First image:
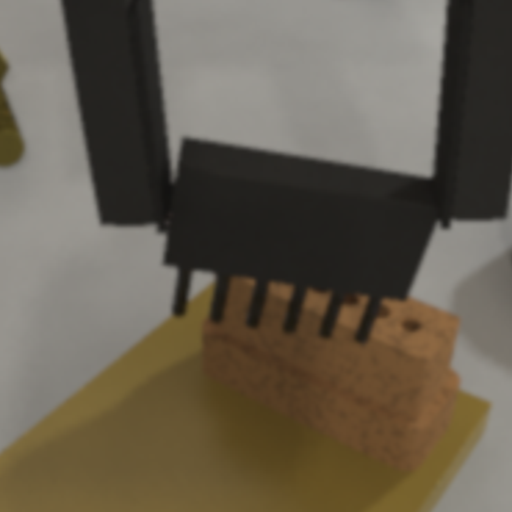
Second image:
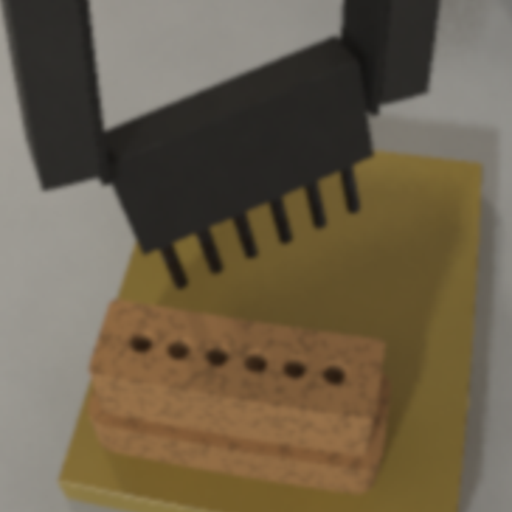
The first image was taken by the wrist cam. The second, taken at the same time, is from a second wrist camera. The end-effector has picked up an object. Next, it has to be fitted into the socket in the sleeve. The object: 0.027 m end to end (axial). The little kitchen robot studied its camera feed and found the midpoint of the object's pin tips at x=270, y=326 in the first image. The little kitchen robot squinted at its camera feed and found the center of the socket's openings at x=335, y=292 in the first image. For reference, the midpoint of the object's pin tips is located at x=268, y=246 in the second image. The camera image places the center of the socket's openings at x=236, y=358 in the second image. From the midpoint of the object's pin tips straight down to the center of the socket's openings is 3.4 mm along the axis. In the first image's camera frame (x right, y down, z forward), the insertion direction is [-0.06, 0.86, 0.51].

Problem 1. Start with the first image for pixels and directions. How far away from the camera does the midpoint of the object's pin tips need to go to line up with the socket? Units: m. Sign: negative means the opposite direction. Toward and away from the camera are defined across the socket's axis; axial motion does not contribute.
+0.0132

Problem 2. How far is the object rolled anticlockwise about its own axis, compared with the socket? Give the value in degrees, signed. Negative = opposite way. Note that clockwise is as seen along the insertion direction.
+33

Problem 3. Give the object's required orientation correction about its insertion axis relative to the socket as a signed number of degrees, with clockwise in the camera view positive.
33°

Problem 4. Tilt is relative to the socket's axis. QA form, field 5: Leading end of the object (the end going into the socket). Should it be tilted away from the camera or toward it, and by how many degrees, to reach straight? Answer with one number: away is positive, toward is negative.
-7°

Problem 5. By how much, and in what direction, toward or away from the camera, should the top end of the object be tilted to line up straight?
7° away from the camera

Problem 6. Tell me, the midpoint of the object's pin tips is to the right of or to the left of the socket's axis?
Left

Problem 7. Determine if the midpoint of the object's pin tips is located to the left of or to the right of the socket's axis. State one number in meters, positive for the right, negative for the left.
-0.0087

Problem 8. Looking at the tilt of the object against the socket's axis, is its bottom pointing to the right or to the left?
Left

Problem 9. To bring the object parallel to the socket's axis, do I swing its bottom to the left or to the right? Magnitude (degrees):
8° right

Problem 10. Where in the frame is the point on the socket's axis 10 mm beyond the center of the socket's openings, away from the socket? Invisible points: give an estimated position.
x=340, y=237

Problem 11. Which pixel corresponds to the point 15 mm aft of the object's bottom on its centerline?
x=292, y=246

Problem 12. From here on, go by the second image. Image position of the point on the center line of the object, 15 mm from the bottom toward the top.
x=246, y=170

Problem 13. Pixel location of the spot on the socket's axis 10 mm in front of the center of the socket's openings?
x=233, y=318

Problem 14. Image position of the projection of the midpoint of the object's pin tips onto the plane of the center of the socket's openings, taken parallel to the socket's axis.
x=269, y=260

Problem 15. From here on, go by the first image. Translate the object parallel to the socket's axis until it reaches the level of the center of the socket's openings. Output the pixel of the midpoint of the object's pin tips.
x=269, y=344
